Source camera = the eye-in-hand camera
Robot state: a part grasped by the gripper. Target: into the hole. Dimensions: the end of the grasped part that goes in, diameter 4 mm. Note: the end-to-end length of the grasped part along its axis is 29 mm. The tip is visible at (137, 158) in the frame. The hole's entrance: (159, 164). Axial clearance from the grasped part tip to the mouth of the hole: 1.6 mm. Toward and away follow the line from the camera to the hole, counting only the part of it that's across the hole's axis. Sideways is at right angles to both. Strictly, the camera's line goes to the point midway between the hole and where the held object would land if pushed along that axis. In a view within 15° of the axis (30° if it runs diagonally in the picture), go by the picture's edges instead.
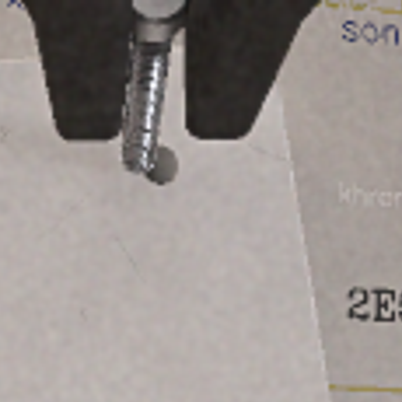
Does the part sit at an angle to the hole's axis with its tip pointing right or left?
Right
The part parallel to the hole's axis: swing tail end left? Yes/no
No
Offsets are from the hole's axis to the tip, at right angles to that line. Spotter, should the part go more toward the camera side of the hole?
No
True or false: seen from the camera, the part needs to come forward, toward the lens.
False
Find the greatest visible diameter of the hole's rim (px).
41 px
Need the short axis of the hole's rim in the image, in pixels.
37 px
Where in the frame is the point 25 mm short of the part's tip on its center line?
(154, 16)
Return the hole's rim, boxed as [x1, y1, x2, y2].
[140, 144, 178, 184]
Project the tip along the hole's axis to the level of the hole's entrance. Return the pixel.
(134, 164)
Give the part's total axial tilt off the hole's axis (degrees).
11.1°
